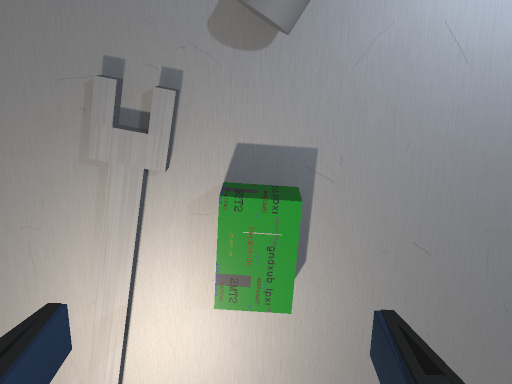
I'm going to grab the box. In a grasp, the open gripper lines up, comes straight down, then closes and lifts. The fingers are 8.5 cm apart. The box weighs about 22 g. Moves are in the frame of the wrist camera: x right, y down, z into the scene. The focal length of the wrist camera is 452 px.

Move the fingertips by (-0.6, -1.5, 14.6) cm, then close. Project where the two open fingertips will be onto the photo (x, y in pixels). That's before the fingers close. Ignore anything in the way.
(159, 229) and (299, 231)

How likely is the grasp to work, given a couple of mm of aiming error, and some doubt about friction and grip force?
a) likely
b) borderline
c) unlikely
a

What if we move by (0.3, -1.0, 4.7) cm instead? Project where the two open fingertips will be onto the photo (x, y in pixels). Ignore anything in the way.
(126, 264) and (347, 268)

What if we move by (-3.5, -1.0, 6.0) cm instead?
(45, 259) and (250, 263)

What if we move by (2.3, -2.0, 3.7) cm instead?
(175, 240) and (408, 245)

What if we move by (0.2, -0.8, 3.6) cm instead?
(115, 273) and (350, 278)

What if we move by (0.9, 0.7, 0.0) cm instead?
(101, 349) and (403, 355)

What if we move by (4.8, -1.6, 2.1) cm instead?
(242, 257) and (501, 262)
